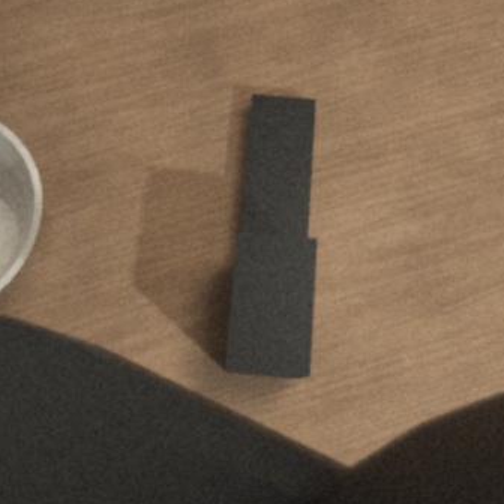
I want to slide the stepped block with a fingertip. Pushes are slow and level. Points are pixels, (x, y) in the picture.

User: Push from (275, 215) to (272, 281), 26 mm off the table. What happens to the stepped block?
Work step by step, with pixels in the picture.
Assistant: In the picture, it goes mostly down.
The center of mass is at (271, 271).
The push's line passes through the center of mass.
Pushing down, through the center of mass, slides it with almost no turn.
Answer: It slides along with almost no turn.
